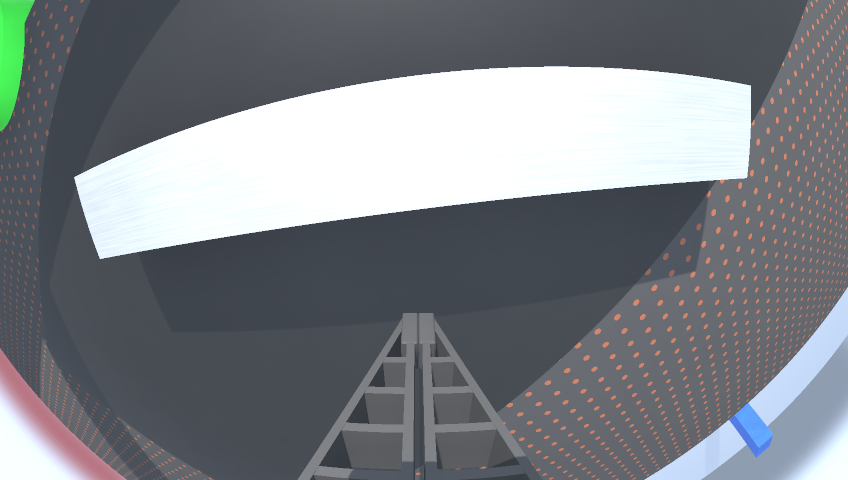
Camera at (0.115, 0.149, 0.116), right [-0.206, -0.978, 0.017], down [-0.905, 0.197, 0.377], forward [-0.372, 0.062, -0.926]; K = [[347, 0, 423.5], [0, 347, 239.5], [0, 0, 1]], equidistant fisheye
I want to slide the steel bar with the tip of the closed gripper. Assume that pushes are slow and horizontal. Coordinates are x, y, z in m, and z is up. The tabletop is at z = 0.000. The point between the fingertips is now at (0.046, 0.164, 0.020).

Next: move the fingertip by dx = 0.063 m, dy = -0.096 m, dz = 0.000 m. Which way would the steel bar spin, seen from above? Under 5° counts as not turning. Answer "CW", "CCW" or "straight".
CCW
